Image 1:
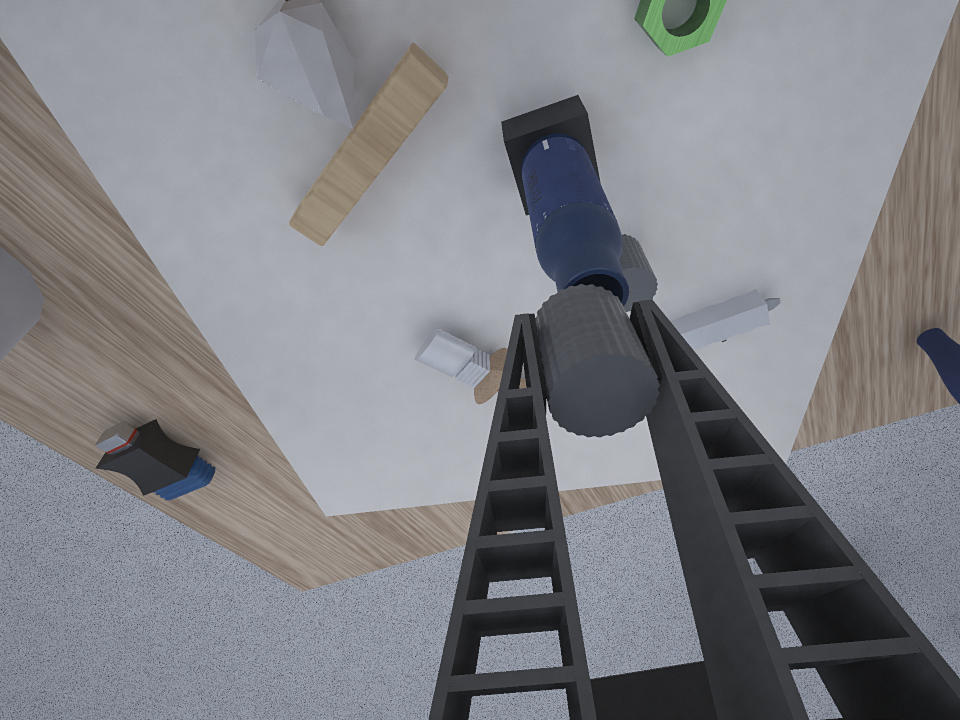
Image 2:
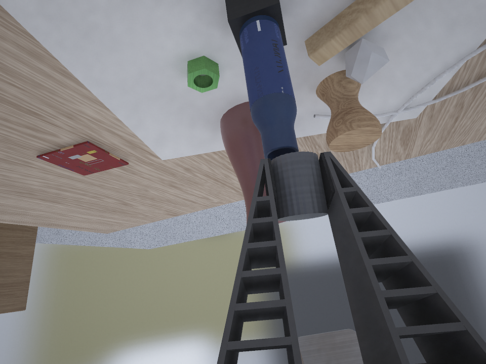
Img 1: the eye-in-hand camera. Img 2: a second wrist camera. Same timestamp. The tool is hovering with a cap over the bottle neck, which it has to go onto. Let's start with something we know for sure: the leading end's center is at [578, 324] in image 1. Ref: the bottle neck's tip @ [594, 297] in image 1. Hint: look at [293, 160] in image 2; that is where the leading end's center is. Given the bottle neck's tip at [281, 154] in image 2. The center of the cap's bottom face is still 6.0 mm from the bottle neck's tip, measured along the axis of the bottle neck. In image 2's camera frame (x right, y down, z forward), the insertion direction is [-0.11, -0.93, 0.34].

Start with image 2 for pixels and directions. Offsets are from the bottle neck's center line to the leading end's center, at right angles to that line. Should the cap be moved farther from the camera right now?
Yes
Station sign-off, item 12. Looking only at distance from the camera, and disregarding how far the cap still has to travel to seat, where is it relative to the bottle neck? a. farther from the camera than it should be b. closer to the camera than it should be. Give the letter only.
b
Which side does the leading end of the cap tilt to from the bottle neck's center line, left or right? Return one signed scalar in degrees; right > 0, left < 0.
2.3
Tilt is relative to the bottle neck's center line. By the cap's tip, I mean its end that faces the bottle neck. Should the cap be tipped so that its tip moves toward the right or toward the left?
Its tip should move toward the left.
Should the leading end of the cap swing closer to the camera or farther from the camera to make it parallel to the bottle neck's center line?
Farther
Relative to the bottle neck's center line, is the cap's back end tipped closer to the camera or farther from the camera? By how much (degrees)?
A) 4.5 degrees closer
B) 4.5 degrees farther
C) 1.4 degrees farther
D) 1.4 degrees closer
B
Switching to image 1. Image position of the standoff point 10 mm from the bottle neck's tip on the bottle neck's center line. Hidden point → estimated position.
[601, 320]
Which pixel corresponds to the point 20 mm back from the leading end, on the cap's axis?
[594, 370]
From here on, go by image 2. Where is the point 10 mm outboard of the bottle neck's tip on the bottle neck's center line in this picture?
[284, 171]
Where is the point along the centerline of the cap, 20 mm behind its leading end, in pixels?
[299, 197]
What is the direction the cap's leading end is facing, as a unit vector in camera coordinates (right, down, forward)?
[-0.09, -0.96, 0.26]
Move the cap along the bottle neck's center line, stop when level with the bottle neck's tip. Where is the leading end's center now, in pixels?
[291, 150]
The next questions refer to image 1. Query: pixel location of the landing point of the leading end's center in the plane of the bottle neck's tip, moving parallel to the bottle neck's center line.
[575, 311]
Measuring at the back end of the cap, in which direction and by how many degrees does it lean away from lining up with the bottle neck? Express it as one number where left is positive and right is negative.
-2.7°
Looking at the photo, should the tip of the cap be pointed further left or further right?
It should be pointed further right.
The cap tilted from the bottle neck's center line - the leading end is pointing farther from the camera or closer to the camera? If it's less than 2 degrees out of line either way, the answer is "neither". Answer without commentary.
Farther
